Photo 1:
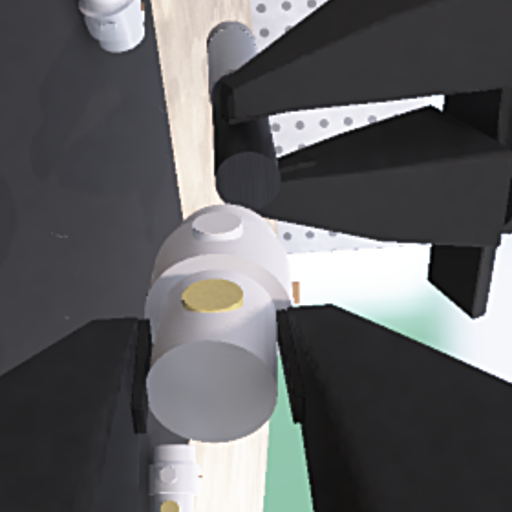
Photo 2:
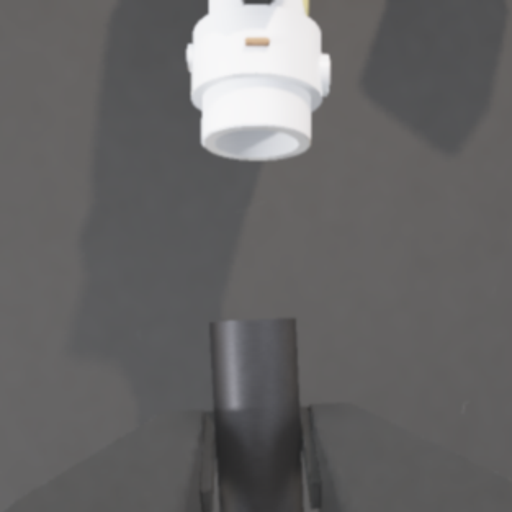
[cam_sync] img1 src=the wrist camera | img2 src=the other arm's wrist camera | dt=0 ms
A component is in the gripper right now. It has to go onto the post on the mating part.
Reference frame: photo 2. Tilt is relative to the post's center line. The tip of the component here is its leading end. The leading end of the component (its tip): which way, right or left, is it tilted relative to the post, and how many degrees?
Left, 4°

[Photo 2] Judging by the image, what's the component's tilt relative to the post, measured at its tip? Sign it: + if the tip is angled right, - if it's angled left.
-4°

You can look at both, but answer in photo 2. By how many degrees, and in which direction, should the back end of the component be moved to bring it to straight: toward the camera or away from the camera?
4°, toward the camera

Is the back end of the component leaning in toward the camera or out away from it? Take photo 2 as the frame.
away

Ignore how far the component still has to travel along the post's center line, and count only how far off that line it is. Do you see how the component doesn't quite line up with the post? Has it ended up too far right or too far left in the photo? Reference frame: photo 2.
It's ended up too far right.

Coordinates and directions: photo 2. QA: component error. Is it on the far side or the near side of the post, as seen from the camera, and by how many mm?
Far side, 5.3 mm

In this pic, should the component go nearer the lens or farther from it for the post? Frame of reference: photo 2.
Nearer

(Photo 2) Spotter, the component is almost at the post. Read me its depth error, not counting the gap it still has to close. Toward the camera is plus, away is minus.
-5.3 mm
